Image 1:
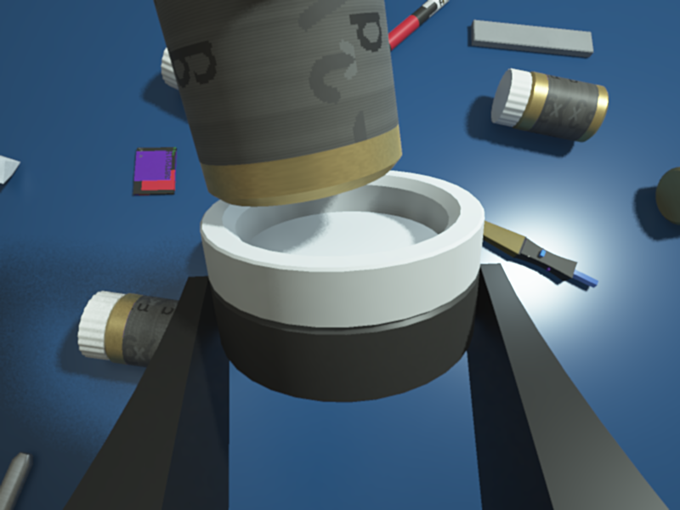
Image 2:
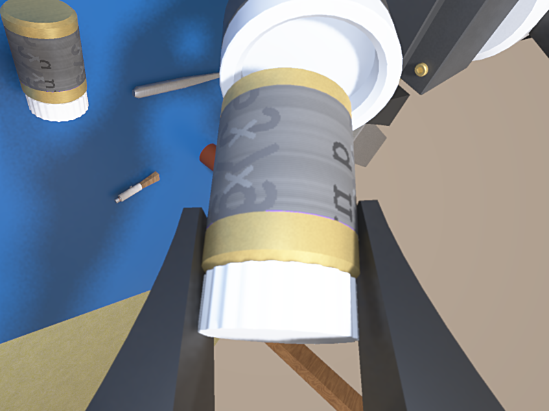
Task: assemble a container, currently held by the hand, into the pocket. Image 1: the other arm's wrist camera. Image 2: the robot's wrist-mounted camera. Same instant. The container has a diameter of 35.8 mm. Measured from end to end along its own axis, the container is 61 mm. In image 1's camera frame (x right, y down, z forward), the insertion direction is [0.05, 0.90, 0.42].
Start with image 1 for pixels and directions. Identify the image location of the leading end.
(306, 178)
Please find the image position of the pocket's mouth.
(340, 205)
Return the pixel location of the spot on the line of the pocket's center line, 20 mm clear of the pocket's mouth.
(335, 87)
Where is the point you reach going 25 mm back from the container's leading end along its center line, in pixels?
(277, 31)
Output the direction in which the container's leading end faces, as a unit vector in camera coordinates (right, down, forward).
[0.17, 0.91, 0.37]
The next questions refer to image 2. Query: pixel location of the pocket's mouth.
(309, 85)
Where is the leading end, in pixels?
(286, 108)
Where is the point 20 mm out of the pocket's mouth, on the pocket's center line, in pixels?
(315, 141)
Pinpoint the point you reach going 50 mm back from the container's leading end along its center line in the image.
(279, 287)
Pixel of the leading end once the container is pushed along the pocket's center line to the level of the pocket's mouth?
(285, 99)
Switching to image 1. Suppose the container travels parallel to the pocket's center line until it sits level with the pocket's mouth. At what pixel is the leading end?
(308, 197)
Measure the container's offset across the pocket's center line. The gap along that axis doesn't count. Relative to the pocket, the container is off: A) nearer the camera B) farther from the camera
B
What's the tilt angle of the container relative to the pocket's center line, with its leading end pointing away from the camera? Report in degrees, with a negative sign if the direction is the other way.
-3
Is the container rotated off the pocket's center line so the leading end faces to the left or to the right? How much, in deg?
right, 7 degrees
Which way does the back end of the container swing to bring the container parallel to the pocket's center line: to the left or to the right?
right
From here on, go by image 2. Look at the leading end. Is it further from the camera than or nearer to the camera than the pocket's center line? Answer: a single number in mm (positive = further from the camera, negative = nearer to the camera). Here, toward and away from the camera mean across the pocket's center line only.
+4.1
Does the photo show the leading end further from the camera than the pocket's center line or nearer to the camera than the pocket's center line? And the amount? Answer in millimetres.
further, 4.1 mm
